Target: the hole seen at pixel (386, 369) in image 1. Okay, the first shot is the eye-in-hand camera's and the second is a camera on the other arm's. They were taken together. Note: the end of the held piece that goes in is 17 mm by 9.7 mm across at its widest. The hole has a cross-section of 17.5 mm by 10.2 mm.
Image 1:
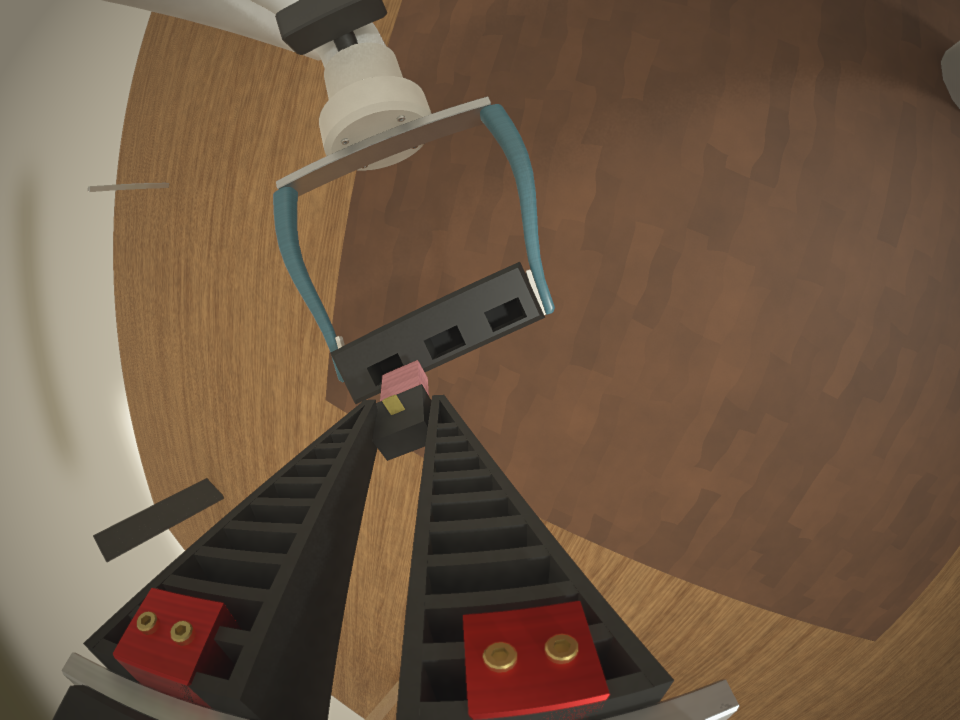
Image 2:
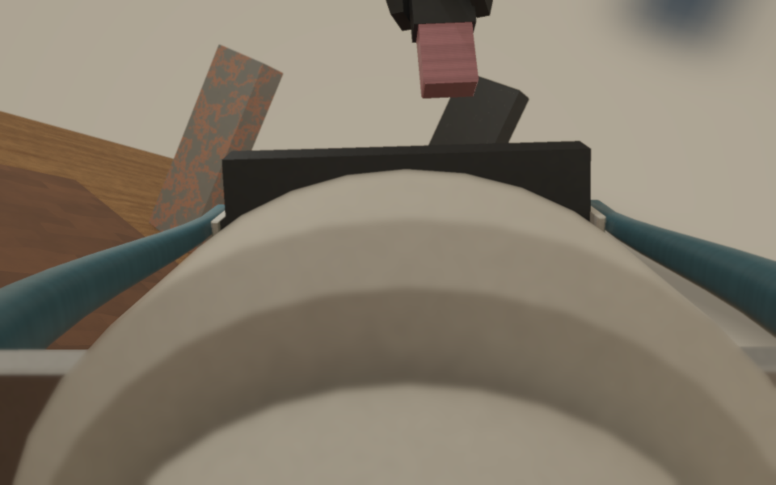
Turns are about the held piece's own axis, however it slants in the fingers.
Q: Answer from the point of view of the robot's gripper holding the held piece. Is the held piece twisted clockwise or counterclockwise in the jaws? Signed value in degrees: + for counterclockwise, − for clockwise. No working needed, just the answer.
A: 19
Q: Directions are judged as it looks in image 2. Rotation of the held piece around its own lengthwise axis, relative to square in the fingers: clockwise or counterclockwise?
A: clockwise
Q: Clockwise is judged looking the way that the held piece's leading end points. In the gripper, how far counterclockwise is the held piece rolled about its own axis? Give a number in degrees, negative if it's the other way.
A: 19
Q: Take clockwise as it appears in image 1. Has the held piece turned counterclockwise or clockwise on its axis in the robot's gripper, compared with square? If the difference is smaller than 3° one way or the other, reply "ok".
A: counterclockwise
